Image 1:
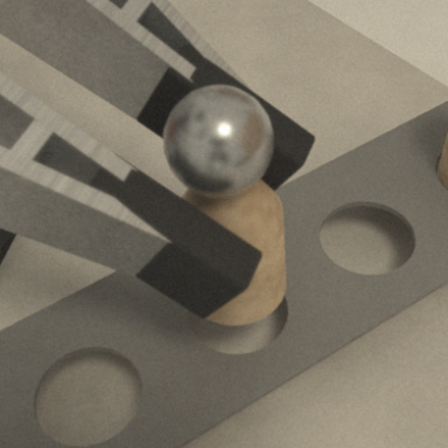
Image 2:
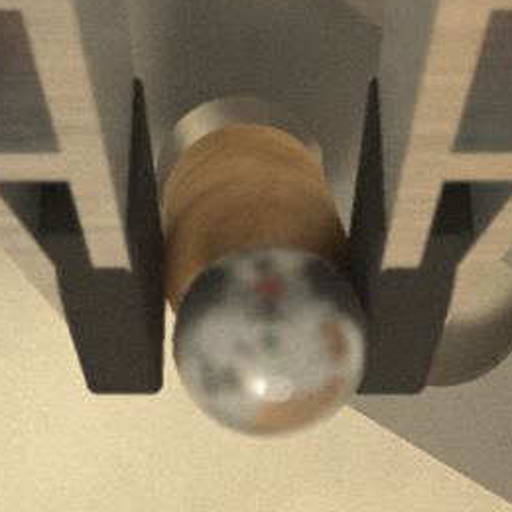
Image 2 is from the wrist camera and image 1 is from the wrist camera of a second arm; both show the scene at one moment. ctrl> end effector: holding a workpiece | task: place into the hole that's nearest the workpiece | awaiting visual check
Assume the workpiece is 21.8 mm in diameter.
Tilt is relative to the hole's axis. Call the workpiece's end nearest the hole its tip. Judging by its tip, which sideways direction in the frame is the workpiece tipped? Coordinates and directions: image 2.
Left
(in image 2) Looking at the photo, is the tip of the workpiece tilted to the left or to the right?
To the left.
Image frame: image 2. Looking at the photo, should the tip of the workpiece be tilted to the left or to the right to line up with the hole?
To the right.
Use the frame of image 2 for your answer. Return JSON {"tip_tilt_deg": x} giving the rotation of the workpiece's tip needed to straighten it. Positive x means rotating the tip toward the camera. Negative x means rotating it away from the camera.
{"tip_tilt_deg": 3.2}
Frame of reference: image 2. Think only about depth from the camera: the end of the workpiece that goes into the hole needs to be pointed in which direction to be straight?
Toward the camera
